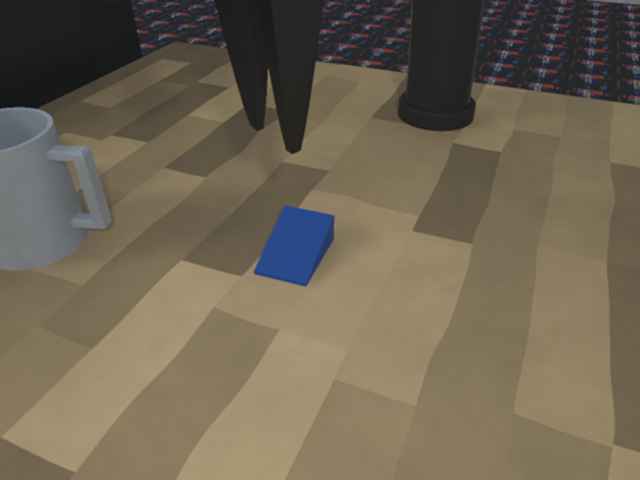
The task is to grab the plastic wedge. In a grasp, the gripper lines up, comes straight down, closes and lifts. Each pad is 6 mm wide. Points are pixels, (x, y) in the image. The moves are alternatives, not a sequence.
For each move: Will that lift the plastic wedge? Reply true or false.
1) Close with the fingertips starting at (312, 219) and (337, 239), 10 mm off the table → false
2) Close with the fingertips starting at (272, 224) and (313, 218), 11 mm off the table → false
